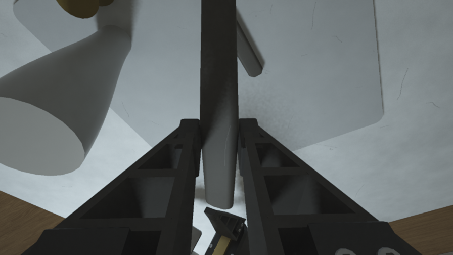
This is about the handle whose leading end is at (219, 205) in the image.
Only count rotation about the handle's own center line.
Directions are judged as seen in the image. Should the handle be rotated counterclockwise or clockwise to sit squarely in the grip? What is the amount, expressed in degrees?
18 deg counterclockwise

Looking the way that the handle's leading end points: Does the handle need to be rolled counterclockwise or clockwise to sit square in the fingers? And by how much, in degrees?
18 deg counterclockwise

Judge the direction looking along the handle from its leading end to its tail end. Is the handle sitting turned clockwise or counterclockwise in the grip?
counterclockwise
